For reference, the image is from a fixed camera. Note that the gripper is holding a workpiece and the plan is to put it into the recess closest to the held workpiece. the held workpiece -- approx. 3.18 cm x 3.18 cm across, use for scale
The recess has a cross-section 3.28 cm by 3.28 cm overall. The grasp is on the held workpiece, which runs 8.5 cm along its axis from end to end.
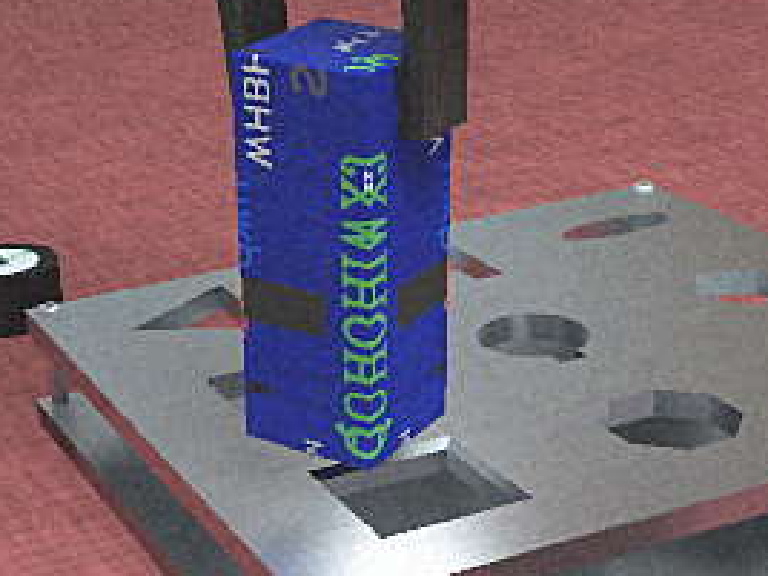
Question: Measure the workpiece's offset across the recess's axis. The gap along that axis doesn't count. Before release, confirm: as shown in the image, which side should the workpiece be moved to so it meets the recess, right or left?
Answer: Right
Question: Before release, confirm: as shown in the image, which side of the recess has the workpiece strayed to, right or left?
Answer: Left
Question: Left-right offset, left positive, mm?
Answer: 15.1 mm
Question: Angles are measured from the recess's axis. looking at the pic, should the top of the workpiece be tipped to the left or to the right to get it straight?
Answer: left
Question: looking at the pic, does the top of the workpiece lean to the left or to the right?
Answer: right
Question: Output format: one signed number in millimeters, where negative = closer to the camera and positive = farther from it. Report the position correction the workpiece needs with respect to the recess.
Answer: -5.0
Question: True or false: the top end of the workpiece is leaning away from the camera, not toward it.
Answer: False
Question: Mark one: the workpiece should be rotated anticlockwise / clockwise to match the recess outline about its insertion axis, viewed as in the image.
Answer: clockwise
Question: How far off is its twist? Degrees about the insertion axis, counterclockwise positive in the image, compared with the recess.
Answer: +31
